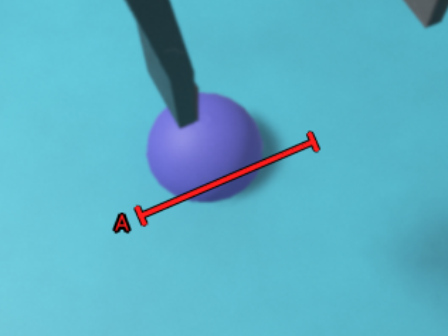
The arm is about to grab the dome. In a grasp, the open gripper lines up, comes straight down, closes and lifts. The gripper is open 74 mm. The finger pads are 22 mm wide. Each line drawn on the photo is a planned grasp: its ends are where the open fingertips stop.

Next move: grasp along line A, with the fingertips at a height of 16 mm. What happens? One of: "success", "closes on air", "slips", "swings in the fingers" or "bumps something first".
slips
